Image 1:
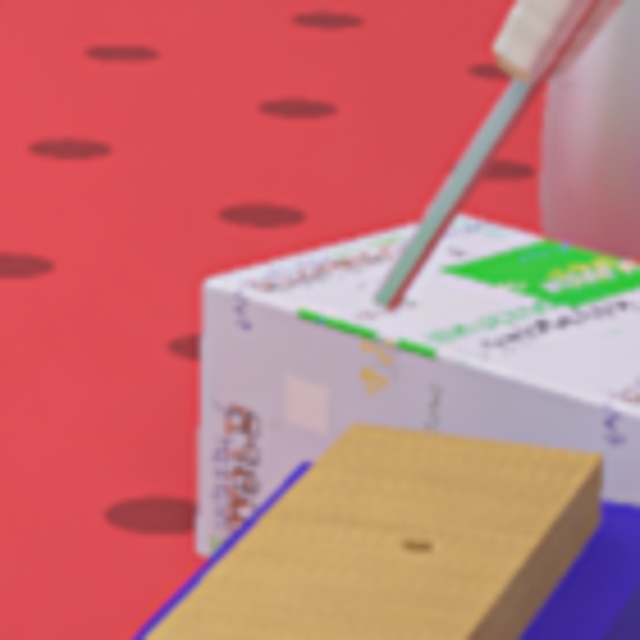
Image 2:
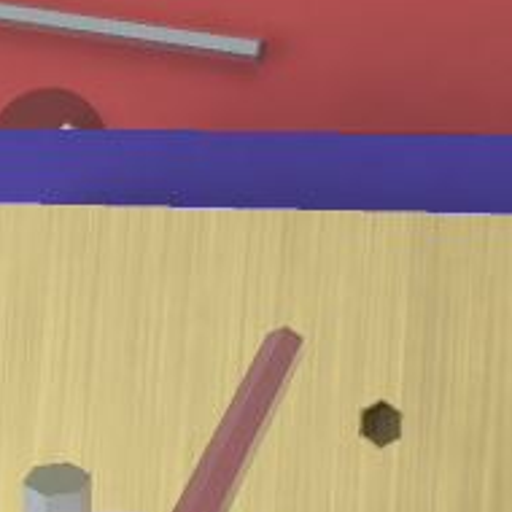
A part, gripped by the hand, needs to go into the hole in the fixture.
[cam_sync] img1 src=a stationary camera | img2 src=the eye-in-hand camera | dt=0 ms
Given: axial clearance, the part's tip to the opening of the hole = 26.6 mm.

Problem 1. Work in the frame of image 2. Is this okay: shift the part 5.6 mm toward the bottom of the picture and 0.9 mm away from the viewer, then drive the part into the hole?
Not yet. Tilt the part's rear end 28° toward the top of the picture and 11° away from the viewer, pivoting on its tip. Twist it 7° anticlockwise, as seen from its rear end. Then make that move, and push it straight in.
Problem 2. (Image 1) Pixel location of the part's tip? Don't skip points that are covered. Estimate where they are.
[382, 305]
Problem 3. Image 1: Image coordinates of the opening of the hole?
[418, 544]
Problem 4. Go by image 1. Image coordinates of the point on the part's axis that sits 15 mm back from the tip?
[456, 192]
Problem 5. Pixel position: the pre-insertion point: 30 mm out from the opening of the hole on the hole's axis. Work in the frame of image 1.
[429, 283]
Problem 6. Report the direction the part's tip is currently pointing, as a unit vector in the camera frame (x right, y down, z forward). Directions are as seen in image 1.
[-0.52, 0.81, 0.27]
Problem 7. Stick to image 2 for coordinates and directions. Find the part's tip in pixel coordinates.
[285, 343]
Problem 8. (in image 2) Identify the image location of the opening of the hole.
[380, 424]
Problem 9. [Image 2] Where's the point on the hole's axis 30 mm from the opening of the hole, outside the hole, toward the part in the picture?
[247, 417]
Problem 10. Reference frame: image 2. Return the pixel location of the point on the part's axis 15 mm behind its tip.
[236, 441]
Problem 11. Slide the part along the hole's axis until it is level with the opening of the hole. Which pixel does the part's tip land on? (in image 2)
[397, 361]
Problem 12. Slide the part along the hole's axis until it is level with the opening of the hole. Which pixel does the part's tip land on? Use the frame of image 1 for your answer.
[373, 534]
